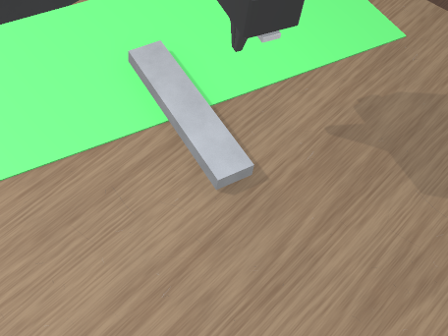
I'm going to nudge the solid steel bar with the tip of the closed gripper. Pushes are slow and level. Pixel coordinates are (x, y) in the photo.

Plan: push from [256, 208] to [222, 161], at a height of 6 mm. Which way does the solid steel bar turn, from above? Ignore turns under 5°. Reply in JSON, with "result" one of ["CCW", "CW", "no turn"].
{"result": "no turn"}

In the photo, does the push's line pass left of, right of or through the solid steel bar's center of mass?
Through it
